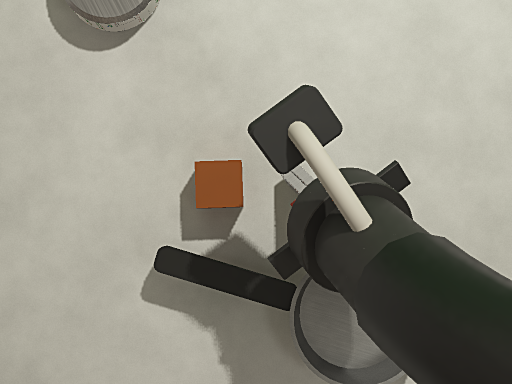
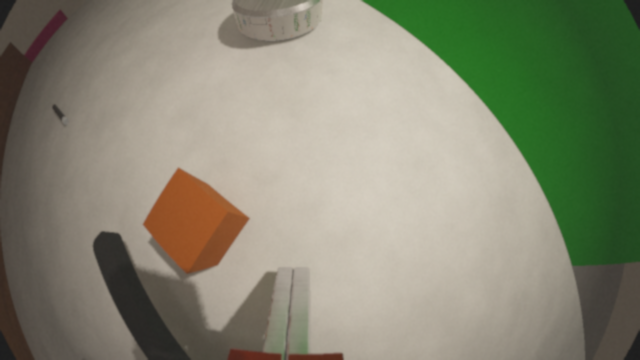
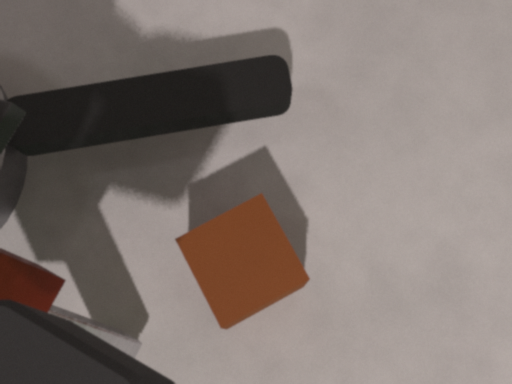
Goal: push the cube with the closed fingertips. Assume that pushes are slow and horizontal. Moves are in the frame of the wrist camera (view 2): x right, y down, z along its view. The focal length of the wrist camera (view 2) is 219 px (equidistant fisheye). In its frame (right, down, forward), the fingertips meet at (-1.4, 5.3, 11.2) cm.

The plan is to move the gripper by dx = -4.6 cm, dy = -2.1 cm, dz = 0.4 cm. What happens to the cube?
It slides along with almost no turn.
